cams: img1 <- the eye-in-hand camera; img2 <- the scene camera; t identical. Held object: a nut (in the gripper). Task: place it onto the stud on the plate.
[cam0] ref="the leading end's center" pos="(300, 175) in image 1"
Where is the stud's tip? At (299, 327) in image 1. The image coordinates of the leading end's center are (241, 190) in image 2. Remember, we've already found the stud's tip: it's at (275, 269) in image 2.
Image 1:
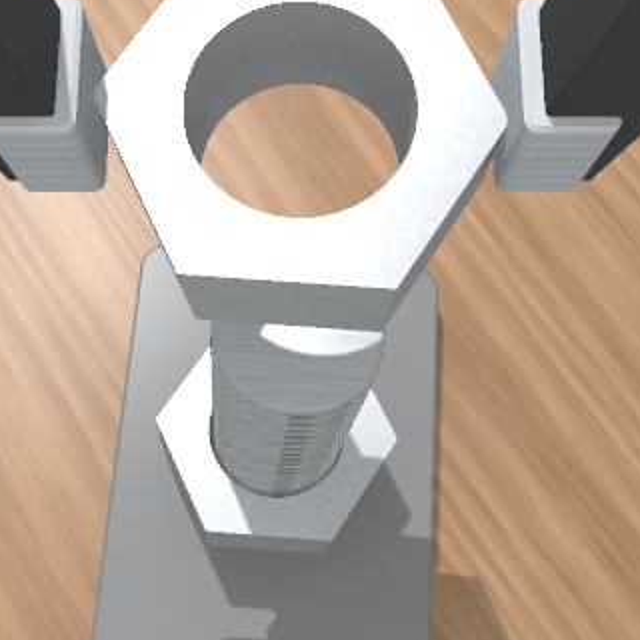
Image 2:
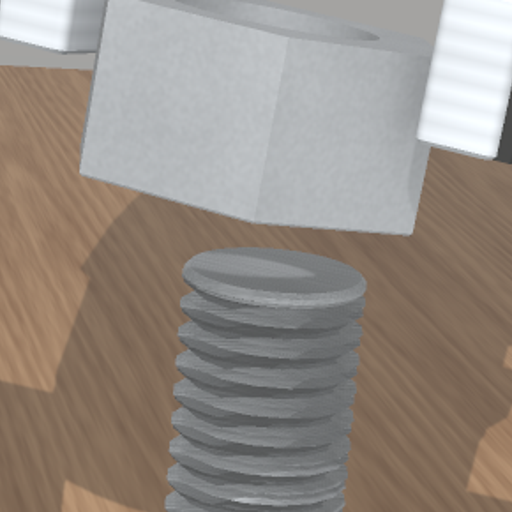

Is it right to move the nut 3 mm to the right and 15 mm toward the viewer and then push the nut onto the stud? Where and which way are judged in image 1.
No. Tilt the nut's top 3 degrees to the right and 6 degrees away from the viewer, pivoting on its leading end. Then make that move, and guide it straight on.

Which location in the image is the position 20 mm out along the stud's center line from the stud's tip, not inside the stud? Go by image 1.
(311, 271)

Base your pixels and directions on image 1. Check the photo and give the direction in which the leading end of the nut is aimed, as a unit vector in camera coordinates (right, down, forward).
[0.00, 0.26, 0.96]

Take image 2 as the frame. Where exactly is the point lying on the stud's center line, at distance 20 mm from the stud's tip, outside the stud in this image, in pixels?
(290, 111)

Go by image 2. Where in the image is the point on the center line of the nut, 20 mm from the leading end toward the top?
(273, 20)

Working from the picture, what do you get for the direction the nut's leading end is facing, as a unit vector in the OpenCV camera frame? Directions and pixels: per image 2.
[-0.20, 0.94, 0.28]

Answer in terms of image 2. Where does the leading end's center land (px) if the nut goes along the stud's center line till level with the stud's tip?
(232, 296)

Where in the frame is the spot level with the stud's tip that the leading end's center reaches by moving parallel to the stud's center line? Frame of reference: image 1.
(293, 218)
